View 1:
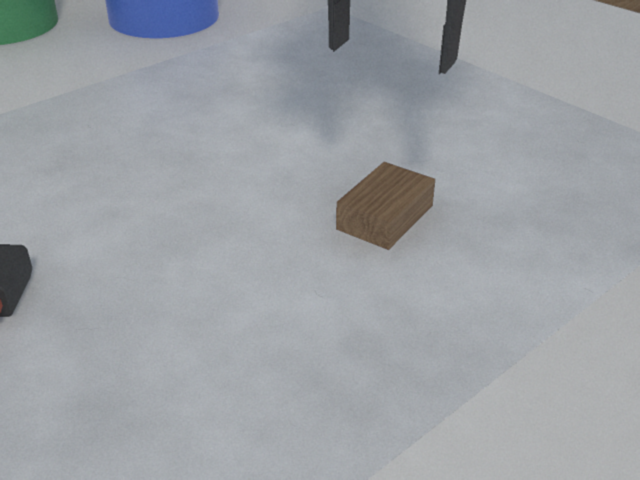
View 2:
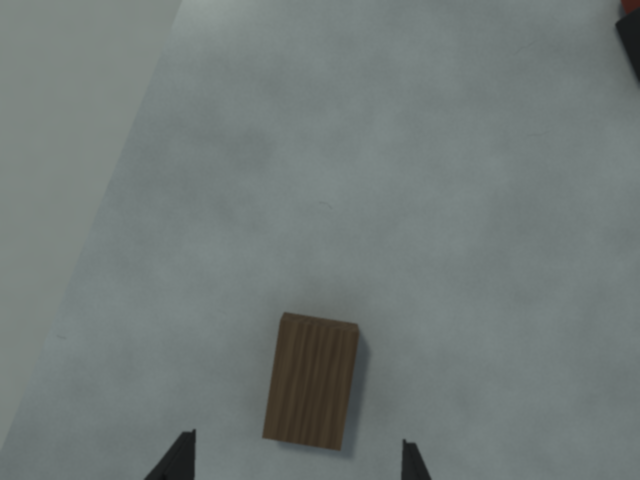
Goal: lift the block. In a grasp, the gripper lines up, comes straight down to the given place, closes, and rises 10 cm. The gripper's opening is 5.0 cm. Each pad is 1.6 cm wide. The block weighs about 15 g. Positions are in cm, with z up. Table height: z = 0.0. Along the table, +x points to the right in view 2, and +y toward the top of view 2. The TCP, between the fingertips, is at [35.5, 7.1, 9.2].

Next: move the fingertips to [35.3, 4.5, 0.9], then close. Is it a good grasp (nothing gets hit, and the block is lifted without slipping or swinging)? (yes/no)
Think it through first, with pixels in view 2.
Open fingertips: [245, 427] and [368, 433]
Their height above the table: 0.9 cm
Way in: clear.
The fingers overlap it by 0.8 cm from their tips.
Width at the pads: 3.1 cm
Once gripped, the pads press on it head-on.
Weight: about 15 g
Center of mass: [311, 378], 2.0 cm horizontally from the middle of where it's gripped
The pads can hold that.
Answer: yes

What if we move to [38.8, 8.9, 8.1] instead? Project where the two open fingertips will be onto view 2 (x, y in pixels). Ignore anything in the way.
[328, 377] and [521, 386]
